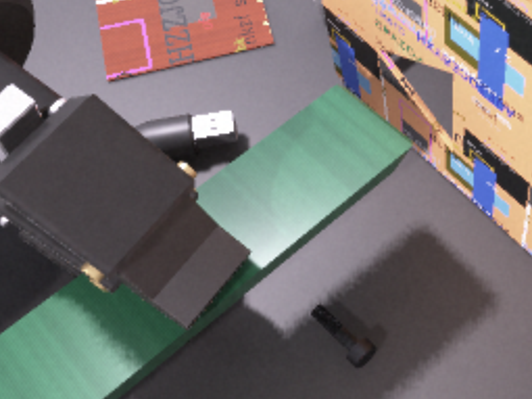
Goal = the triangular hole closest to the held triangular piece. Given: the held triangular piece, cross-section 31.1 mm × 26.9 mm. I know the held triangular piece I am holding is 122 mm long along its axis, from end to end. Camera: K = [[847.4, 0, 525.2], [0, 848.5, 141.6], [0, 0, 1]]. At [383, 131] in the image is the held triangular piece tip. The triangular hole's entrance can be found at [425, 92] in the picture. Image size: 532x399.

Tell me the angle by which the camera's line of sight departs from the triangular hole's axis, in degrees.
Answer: 67°
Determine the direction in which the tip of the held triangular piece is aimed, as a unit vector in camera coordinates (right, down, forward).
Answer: [0.69, -0.60, 0.40]
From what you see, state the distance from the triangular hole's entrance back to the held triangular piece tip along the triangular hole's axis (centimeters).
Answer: 1.70 cm
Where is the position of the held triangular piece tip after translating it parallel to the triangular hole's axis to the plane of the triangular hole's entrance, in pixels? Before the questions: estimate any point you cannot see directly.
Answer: [430, 96]
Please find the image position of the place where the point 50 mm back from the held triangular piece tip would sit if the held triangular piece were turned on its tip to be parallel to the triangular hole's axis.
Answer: [228, 249]
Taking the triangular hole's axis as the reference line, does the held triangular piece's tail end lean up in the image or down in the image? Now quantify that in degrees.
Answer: down, 1°
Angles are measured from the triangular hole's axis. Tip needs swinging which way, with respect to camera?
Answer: Away from the camera.
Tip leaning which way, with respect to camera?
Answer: Toward the camera.
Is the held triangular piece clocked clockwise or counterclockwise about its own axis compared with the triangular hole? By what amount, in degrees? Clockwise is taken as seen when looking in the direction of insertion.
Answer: clockwise, 22°
